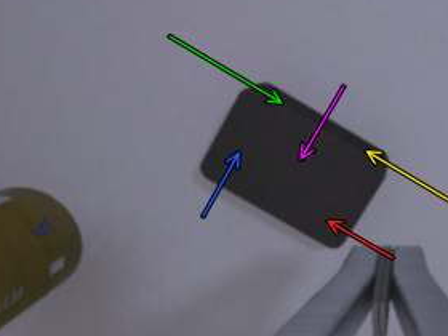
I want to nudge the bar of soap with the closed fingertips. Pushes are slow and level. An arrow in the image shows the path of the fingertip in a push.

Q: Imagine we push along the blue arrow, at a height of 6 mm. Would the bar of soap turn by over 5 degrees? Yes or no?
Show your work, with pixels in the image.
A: The push goes from [203, 216] to [238, 153].
In the image, it goes mostly up.
The center of mass is at [298, 164]. Projected to the push's height, it's at [301, 161].
The push's line passes left of the center of mass.
Pushing up, left of the center of mass, turns it clockwise.
Answer: Yes
